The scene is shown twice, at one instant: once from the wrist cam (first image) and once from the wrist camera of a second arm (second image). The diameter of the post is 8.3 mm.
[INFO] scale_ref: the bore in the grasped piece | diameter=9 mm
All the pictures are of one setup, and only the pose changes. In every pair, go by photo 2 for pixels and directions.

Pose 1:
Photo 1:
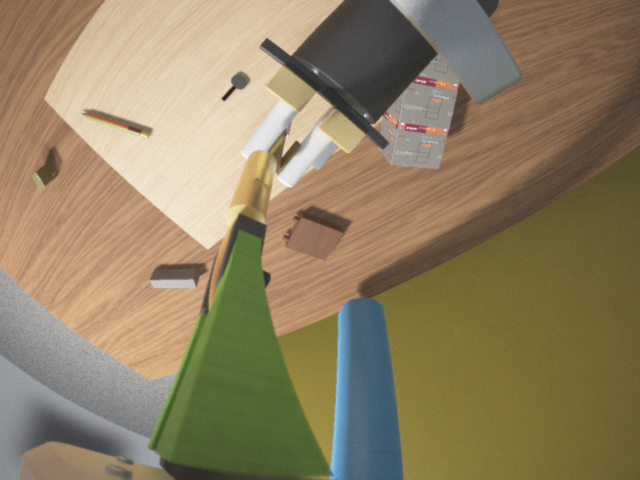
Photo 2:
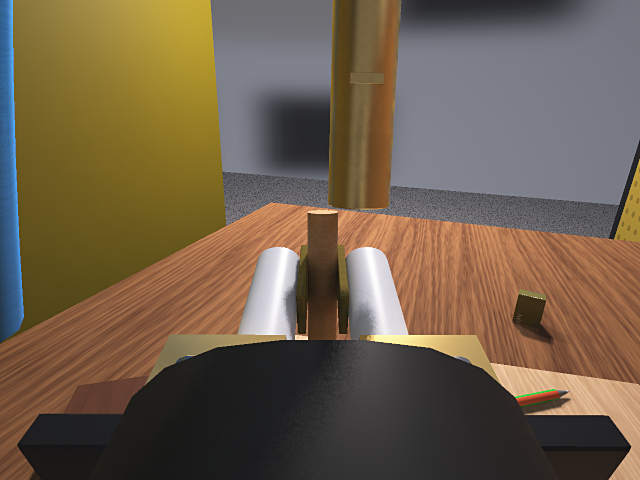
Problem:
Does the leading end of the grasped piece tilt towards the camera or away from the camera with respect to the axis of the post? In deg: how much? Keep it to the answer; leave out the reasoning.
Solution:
2 degrees away
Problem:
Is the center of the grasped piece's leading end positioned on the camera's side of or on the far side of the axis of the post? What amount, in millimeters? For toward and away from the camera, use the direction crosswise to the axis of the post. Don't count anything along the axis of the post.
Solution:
5 mm to the camera's side

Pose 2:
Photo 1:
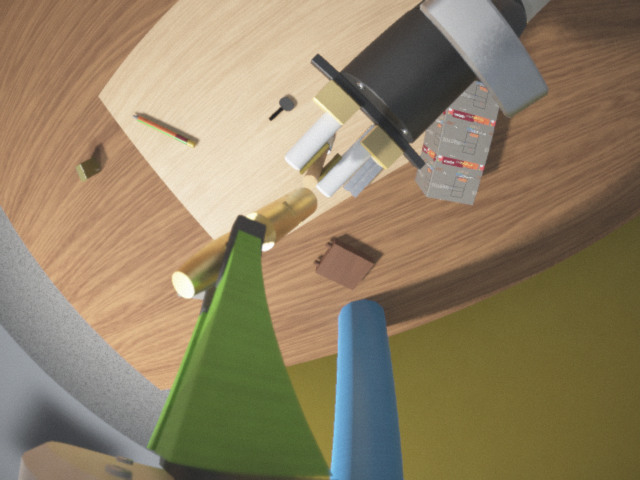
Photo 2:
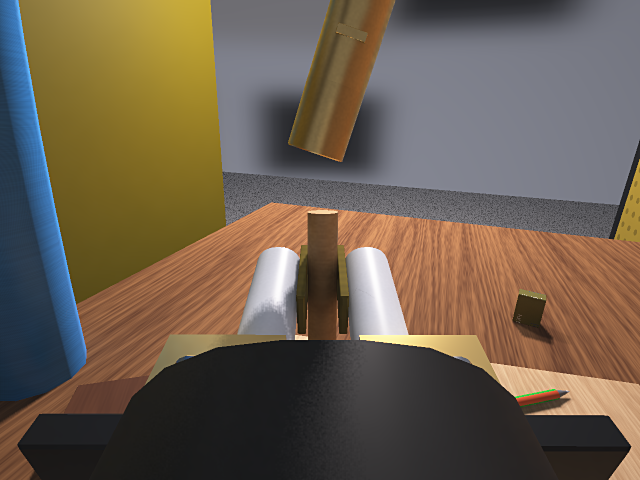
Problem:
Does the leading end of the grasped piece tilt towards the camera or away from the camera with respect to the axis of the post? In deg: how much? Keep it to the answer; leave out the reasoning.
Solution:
2 degrees away
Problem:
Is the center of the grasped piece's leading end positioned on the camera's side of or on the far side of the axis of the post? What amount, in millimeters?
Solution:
3 mm to the far side

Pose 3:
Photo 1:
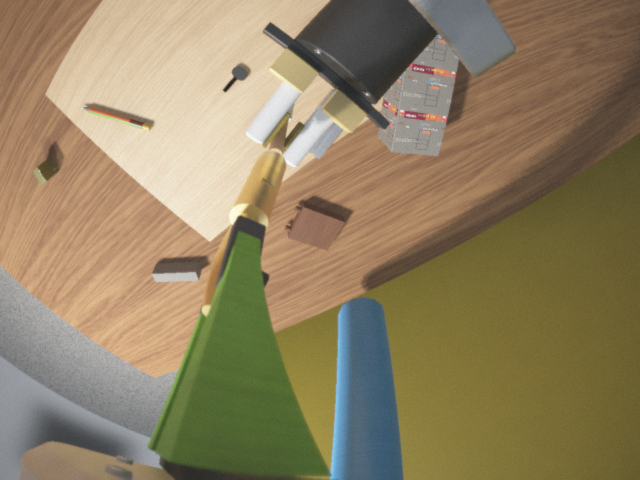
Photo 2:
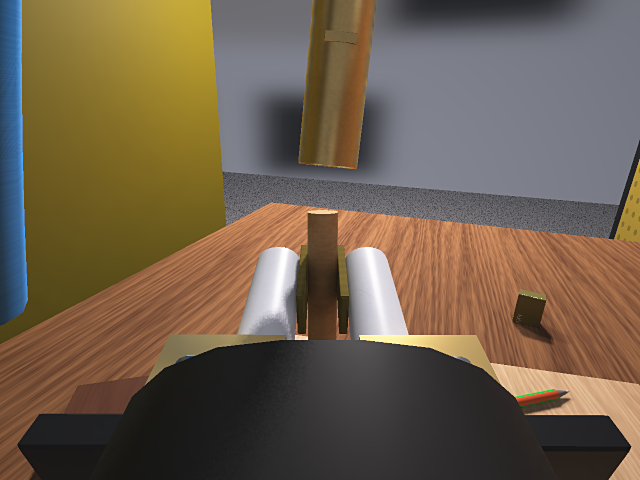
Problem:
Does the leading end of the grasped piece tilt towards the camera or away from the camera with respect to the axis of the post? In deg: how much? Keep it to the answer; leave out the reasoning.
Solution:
1 degree towards
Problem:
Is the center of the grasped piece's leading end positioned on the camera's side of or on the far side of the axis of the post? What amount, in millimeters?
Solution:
1 mm to the camera's side
